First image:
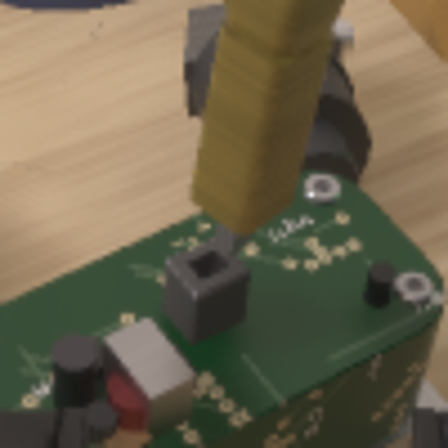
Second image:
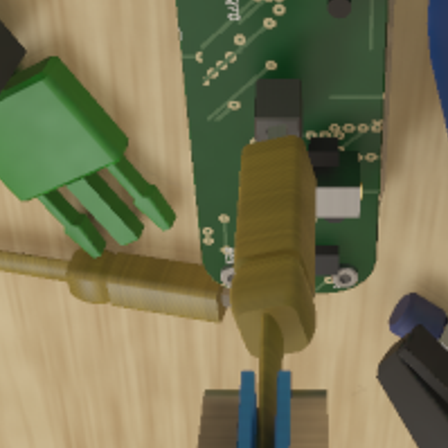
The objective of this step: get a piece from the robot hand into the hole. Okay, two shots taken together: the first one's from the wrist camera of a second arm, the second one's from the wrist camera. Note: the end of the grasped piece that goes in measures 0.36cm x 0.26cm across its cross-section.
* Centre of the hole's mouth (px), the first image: [208, 264]
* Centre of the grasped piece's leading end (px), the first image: [231, 247]
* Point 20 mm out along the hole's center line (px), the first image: [220, 144]
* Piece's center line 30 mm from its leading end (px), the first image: [274, 47]
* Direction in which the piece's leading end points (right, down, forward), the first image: [-0.16, 0.57, 0.80]
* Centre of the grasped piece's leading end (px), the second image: [280, 134]
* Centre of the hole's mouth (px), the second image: [278, 139]
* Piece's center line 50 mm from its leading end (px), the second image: [270, 377]
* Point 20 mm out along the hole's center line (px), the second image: [275, 234]
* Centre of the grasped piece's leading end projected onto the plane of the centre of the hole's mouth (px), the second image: [280, 125]
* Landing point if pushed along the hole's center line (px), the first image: [229, 258]
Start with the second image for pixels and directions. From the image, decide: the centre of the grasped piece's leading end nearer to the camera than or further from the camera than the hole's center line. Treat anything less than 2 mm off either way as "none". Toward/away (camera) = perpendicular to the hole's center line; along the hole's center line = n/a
Nearer
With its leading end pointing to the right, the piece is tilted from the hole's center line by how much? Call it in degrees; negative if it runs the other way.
0
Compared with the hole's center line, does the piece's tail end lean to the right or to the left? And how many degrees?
0 degrees
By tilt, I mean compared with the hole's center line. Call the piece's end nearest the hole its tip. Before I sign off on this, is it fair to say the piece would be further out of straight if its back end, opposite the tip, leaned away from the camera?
No
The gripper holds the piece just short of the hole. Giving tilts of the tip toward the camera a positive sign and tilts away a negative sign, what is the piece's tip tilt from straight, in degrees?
-5°
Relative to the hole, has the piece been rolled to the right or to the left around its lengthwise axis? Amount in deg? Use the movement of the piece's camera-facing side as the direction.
Can't tell exactly from this view: somewhere between 22 degrees left and 7 degrees right. A closer look or another angle would help.
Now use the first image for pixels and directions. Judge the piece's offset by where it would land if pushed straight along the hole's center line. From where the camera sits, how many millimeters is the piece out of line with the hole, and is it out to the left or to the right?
2.4 mm, to the right
